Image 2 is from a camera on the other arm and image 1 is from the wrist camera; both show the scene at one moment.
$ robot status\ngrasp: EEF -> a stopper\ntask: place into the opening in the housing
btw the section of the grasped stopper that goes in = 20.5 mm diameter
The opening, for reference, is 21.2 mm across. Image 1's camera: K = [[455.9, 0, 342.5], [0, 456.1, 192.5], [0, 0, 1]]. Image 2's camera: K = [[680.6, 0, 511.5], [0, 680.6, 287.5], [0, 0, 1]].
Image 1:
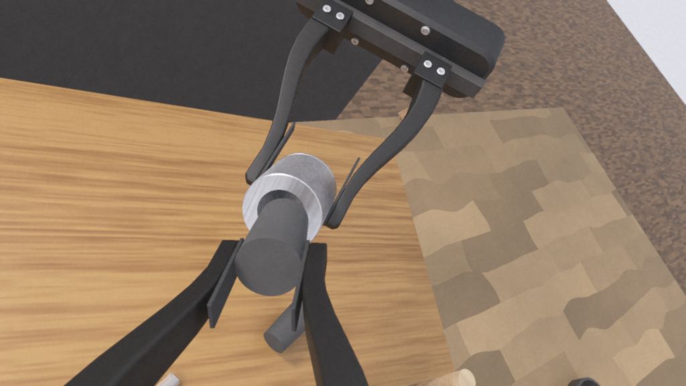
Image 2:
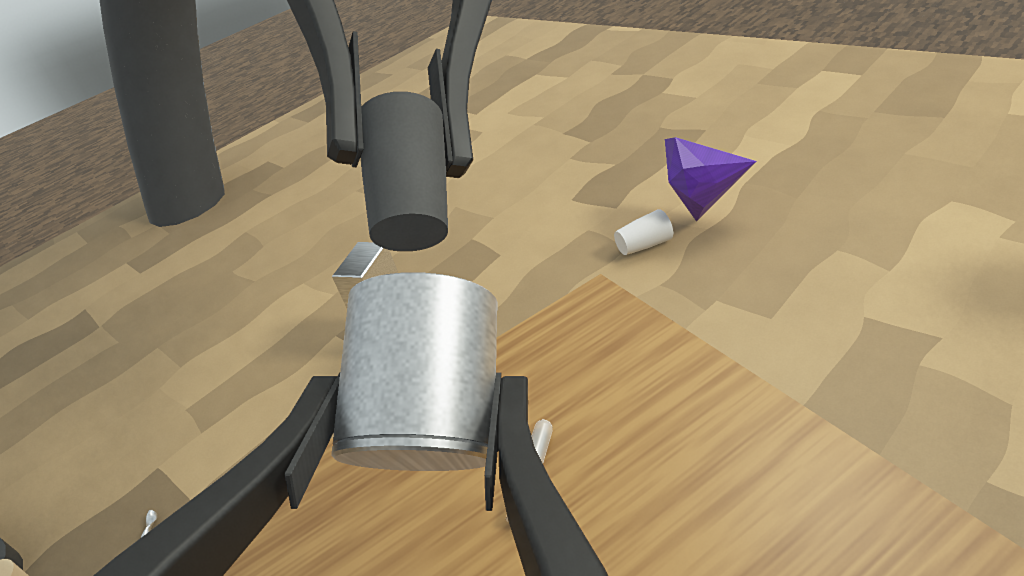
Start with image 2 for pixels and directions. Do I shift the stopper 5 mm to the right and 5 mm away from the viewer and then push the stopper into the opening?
Not yet. Swing the stopper's back end 8° to the right and 3° toward the viewer, pivoting on its tip. Then make that move, and guide it straight in.
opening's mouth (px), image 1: (281, 213)
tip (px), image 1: (284, 220)
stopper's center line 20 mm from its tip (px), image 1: (275, 246)
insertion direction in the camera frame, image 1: [0.15, -0.32, 0.94]
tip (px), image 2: (409, 233)
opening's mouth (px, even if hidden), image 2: (423, 300)
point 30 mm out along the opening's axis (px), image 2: (431, 189)
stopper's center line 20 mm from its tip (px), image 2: (403, 163)
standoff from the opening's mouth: 15 mm
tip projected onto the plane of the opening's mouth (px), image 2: (404, 292)
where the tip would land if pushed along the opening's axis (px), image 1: (294, 206)
